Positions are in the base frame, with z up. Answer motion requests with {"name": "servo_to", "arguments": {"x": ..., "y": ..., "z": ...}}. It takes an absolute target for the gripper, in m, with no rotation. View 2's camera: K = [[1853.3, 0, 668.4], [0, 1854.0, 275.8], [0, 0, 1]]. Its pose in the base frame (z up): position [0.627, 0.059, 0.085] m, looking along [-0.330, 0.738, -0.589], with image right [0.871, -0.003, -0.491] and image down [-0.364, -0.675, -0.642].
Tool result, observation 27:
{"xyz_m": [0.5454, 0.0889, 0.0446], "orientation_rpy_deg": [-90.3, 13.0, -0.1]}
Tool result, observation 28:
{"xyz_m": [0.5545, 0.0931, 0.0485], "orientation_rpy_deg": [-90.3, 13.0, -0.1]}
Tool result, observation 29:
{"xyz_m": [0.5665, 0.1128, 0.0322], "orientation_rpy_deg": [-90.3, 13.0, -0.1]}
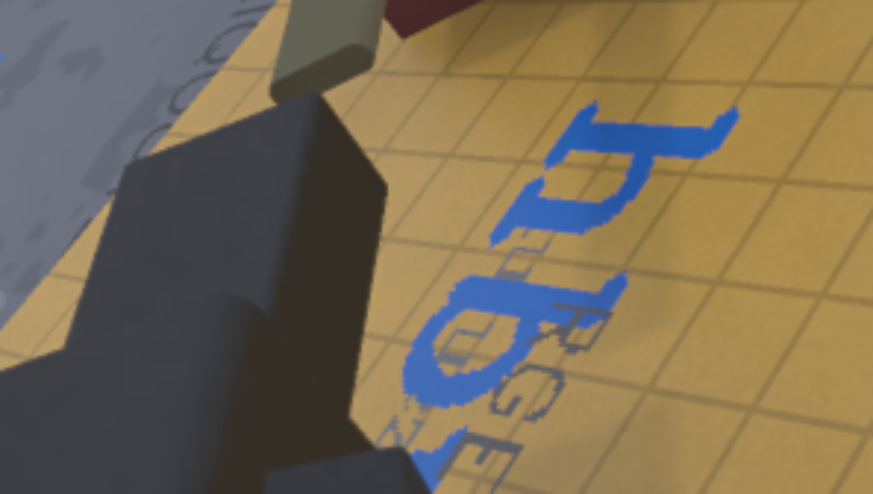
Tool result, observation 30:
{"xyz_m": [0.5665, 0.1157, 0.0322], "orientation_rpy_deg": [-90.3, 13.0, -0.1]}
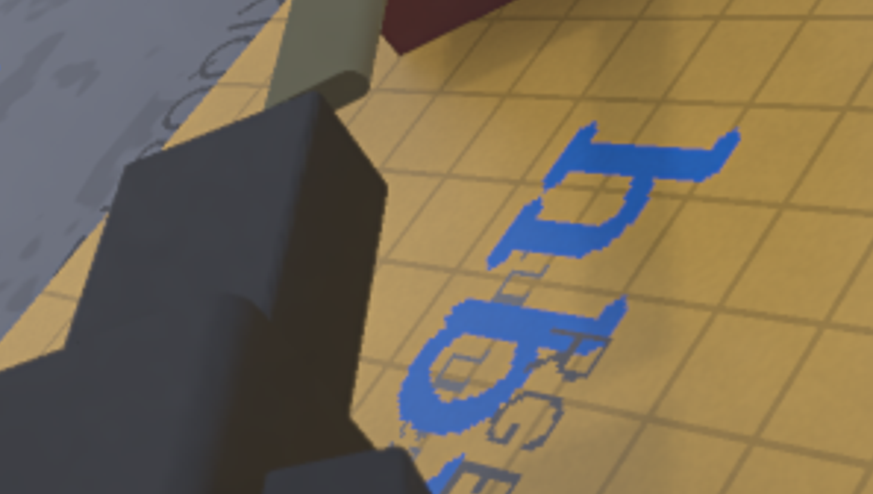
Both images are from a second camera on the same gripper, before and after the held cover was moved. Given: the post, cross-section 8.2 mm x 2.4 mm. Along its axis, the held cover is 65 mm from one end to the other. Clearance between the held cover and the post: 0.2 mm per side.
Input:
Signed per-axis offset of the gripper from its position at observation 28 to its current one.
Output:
[0.0120, 0.0226, -0.0163]
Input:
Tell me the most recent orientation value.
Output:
[-90.3, 13.0, -0.1]
